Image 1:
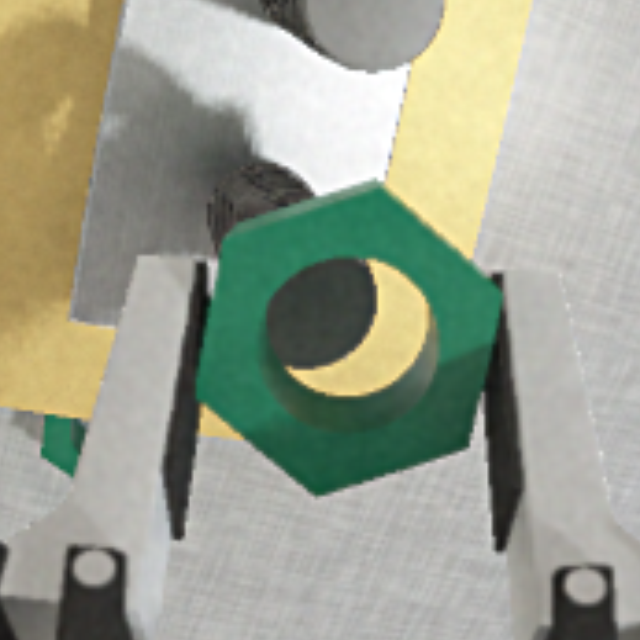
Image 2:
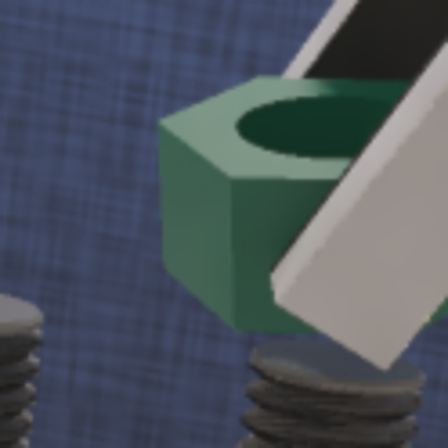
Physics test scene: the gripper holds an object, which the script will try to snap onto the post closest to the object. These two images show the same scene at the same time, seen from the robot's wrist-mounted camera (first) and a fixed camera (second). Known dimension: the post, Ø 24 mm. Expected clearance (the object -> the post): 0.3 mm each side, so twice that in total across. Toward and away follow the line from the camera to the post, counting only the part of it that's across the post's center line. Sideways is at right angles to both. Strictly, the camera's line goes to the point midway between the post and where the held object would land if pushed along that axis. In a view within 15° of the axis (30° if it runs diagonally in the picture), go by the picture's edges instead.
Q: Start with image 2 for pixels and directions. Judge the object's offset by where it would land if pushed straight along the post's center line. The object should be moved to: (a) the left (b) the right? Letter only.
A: b
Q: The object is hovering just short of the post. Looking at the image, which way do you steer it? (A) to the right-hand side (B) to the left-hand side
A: A
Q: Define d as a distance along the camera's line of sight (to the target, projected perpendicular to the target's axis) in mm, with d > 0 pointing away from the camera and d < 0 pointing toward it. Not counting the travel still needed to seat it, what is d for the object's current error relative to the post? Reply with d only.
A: 3.5
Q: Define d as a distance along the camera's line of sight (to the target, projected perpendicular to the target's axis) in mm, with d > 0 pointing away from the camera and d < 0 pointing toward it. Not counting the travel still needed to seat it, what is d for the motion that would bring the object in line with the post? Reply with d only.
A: -3.5
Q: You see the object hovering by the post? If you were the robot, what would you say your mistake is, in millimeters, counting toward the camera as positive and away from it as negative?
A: -3.5 mm
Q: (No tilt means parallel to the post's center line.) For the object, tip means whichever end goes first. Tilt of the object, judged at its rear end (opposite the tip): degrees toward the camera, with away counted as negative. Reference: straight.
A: 14°
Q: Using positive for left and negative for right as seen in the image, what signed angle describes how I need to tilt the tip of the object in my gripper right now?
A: 8°
